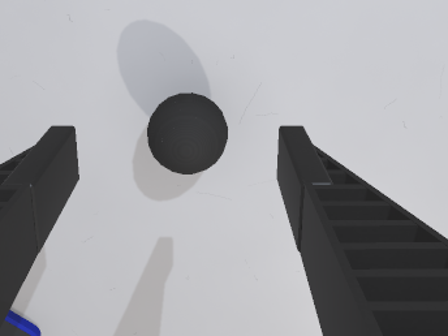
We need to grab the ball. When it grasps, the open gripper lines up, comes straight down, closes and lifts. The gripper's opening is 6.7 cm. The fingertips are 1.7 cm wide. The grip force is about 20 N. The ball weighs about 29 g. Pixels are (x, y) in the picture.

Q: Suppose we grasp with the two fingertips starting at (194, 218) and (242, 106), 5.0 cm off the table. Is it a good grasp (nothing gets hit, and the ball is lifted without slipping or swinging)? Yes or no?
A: No
